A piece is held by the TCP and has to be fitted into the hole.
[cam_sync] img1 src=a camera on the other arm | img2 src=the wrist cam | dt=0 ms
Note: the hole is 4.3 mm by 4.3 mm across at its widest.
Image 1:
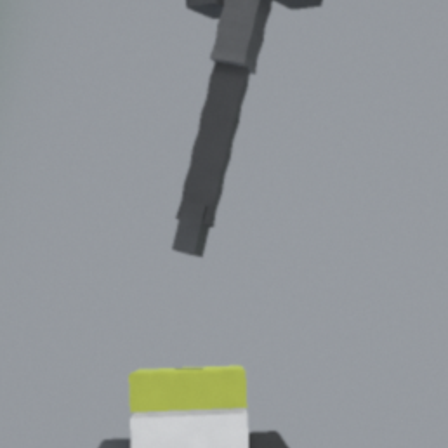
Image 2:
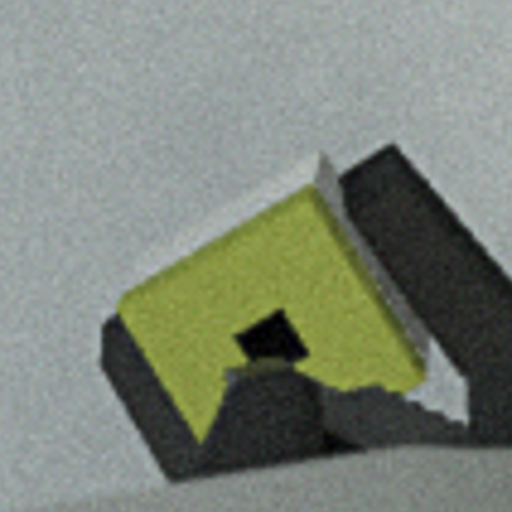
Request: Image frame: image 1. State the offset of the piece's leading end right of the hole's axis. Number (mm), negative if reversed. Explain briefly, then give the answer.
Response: Tip at (187, 253), hole at (188, 368)
Gap along the axis ≈ 19.1 mm
Pushed straight in, it lands at (191, 368)
Its miss has a component of 2.6 px right
Scale that way ≈ 6.06 px/mm
Offset = 2.6 / 6.06 = 0.4 mm
Final answer: 0.4

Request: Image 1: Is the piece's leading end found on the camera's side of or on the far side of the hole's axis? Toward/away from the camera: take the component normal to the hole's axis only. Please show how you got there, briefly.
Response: Image 1: tip at (187, 253), hole at (188, 368)
Image 2: tip at (254, 388), hole at (271, 345)
Let g be the gap along the axis, d the offset away from image 1's camera, and s the offset to the right in image 1
s ≈ 0.4 mm
In image 1 it looks 19.1 mm out along the axis: 1.0 g + 0.03 d = 19.1
In image 2 it looks -0.4 mm across the axis (right is positive): -0.74 d + 0.67 s = -0.4
Solving: g = 19.1 mm, d = 0.9 mm
Final answer: far side

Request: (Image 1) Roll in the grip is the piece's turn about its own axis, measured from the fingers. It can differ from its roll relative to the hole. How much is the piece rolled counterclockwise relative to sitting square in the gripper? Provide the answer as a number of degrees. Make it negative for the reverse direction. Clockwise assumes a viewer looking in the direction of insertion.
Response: 7

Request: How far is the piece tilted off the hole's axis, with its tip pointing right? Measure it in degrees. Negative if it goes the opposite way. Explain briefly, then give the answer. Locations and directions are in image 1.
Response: Tip at (187, 253)
30 mm back along its center line: (229, 77)
If it were straight, that would be at (180, 72)
The difference has a component of 49.0 px right
At about 6.05 px/mm, that's 49.0 / 6.05 = 8.1 mm
Its back end leans asin(8.1 / 30) = 16° that way, so its tip points left
Final answer: -16

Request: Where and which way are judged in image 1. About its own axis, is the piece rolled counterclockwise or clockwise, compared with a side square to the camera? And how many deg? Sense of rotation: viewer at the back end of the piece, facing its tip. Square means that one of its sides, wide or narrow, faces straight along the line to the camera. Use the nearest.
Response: Hard to tell from this view: somewhere between 29° clockwise and 4° counterclockwise. I'd look again from closer, or from another side.

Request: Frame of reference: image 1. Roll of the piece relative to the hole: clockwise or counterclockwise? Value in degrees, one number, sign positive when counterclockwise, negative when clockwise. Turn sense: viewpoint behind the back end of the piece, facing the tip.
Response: -21
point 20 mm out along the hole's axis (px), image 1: (184, 247)
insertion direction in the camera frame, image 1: [0.03, 1.00, 0.01]
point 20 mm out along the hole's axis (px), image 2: (255, 404)
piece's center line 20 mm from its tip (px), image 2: (305, 417)
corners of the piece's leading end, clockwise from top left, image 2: (222, 368), (275, 356), (285, 408), (233, 421)
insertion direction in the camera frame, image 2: [-0.09, -0.14, 0.99]
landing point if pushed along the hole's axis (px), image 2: (270, 333)
